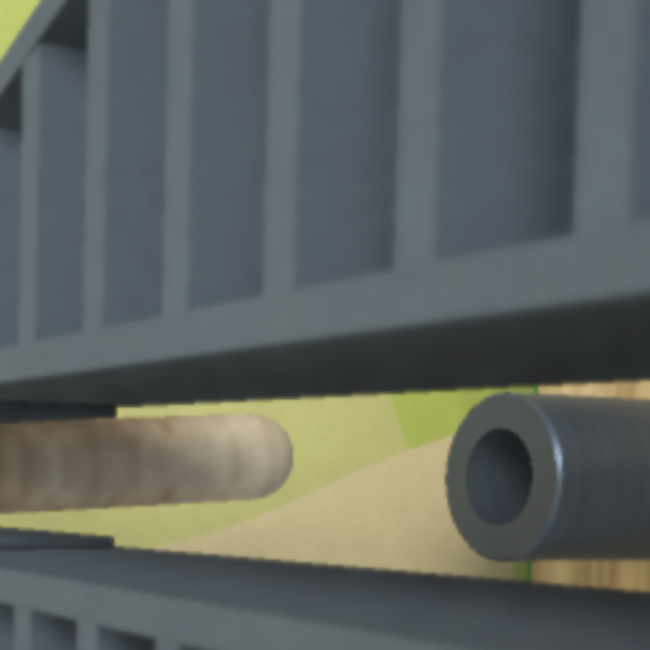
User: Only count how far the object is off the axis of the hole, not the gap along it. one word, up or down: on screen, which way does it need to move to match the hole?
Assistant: down

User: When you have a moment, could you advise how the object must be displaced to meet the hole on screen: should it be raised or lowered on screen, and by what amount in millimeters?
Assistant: Lowered, 1.6 mm

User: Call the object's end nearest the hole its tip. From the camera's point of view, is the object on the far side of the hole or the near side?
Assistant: The near side

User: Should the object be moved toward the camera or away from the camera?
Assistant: away from the camera

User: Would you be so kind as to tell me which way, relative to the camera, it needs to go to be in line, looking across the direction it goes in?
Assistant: Away from the camera

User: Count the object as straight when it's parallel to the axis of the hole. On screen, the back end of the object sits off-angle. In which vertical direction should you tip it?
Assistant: Up

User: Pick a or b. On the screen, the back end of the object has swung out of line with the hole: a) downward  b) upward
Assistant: a

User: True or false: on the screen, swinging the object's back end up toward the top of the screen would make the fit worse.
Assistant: False

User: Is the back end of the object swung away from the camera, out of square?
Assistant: Yes
